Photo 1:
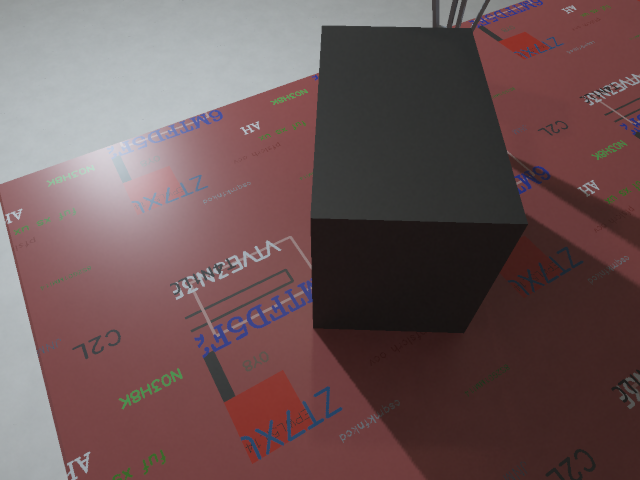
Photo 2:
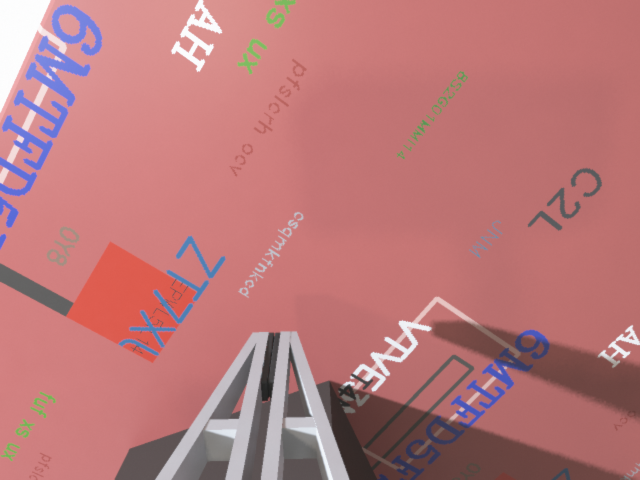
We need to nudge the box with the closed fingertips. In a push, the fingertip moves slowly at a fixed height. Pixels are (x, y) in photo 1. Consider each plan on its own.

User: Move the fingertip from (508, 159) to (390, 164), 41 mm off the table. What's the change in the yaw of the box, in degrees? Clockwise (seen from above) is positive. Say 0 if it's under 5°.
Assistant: -29

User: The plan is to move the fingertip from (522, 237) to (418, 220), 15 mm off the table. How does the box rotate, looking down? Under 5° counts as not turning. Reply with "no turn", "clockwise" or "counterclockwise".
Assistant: no turn

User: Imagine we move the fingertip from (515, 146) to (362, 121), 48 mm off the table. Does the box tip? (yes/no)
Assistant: no

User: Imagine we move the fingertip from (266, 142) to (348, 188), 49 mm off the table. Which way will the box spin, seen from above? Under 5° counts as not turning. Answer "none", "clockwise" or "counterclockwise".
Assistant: counterclockwise

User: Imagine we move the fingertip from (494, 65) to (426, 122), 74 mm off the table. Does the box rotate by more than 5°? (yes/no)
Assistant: yes

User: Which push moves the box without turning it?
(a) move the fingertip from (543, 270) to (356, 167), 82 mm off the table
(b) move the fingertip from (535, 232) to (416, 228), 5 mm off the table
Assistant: (b)
